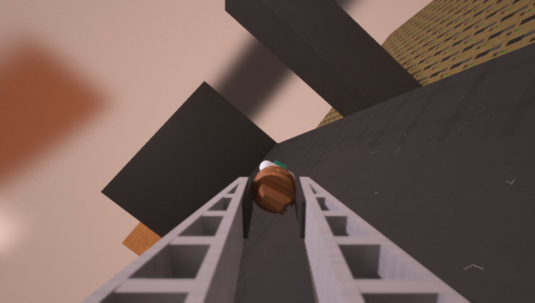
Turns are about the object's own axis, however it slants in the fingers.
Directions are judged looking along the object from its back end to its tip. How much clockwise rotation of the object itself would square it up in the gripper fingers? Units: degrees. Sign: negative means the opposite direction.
-27
